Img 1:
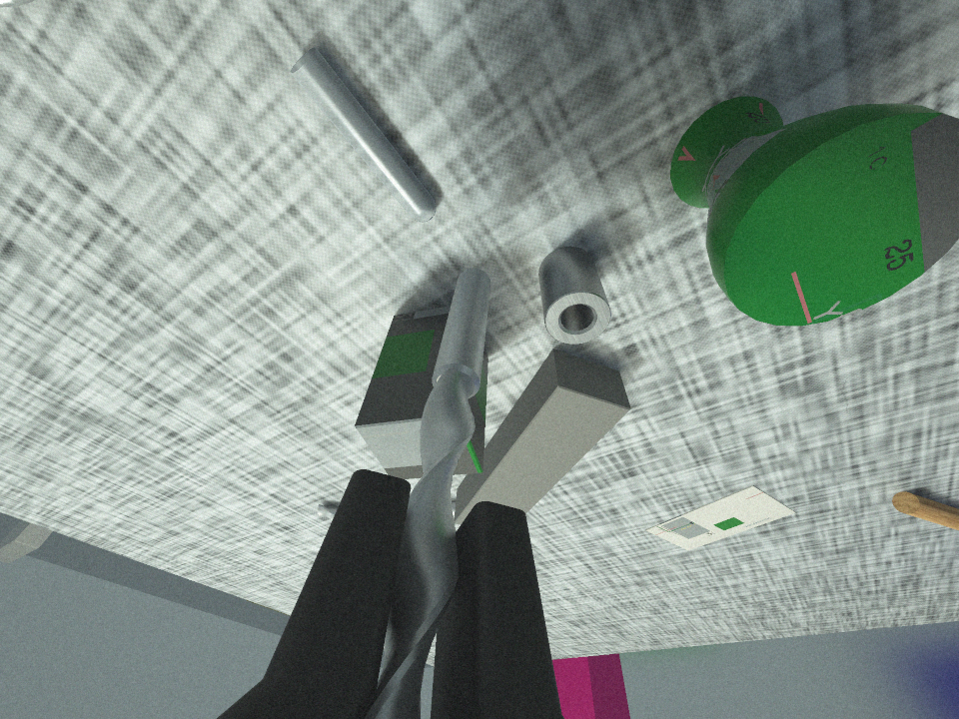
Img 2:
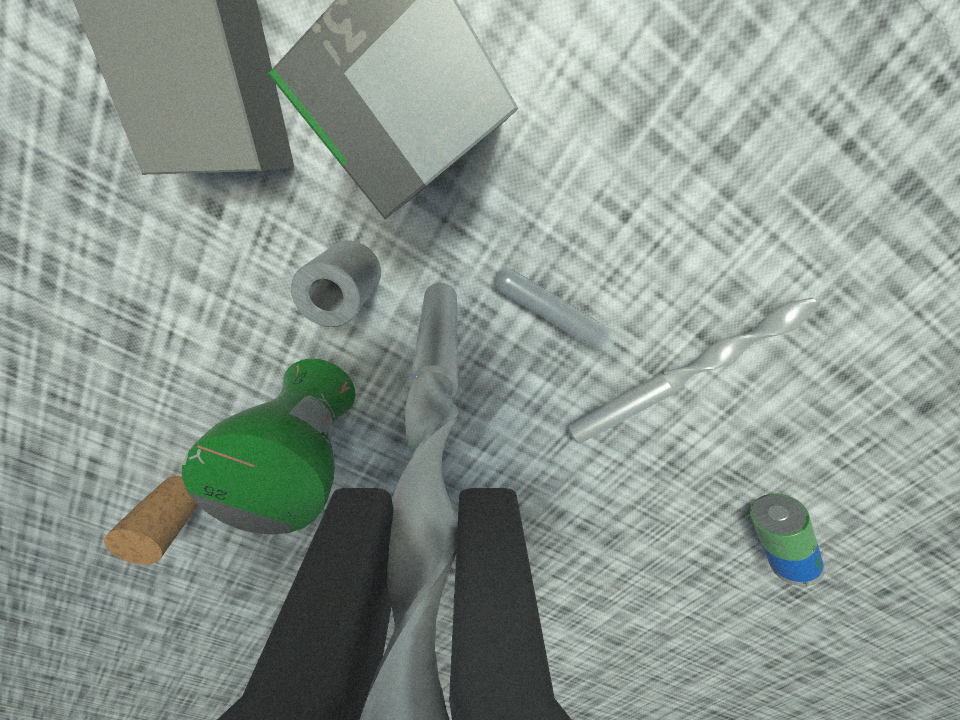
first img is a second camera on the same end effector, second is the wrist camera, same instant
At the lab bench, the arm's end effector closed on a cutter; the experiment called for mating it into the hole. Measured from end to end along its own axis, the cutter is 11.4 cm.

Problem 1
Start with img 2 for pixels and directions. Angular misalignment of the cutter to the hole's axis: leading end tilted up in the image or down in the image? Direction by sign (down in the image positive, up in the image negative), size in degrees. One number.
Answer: -3.6
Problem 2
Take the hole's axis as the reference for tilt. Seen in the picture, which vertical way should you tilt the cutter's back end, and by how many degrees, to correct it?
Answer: Up, 3.6°
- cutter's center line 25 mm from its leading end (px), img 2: (438, 332)
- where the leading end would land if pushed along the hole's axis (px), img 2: (441, 295)
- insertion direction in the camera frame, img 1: [0.05, -0.67, 0.74]
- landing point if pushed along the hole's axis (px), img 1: (474, 279)
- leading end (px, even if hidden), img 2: (440, 297)
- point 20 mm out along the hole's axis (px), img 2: (301, 319)
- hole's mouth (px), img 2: (325, 296)
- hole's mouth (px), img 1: (577, 319)
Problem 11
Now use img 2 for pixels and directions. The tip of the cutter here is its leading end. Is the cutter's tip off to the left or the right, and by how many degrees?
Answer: The left, 3.1°
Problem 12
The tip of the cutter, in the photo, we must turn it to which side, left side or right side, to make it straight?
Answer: right
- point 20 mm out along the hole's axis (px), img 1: (586, 357)
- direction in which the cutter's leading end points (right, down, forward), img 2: [-0.05, -0.53, 0.85]
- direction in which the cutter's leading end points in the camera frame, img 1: [0.07, -0.60, 0.79]
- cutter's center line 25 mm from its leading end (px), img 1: (466, 322)
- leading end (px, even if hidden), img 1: (474, 282)
